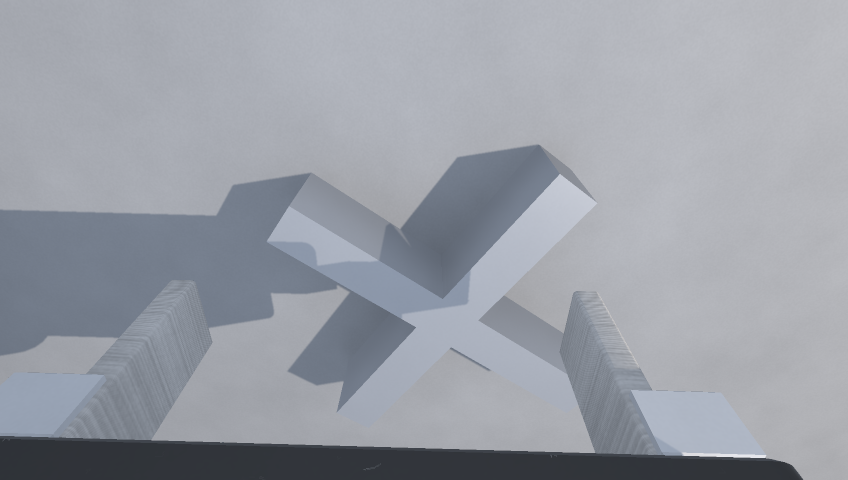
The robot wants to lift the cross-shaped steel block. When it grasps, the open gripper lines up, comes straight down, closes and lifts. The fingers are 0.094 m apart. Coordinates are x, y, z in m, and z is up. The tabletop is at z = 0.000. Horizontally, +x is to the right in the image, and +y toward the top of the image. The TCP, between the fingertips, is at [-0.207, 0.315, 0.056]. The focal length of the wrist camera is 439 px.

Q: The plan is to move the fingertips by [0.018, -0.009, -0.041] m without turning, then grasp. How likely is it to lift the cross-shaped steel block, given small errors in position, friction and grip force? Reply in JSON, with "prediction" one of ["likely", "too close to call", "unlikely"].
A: {"prediction": "too close to call"}

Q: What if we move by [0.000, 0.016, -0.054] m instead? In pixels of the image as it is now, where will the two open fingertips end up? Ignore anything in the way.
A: [264, 177] and [531, 184]

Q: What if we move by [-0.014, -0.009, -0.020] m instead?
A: [200, 293] and [499, 301]
